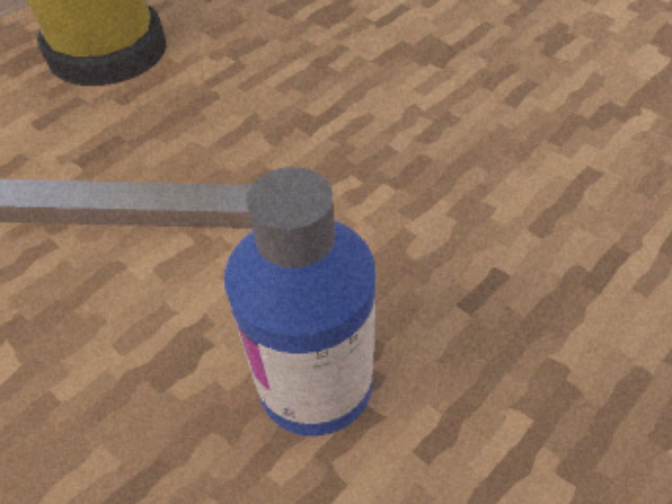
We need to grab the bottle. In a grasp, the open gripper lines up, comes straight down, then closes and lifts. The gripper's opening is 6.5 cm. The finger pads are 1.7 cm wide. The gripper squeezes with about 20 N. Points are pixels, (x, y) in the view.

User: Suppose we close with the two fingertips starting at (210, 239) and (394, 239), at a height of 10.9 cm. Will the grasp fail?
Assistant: No
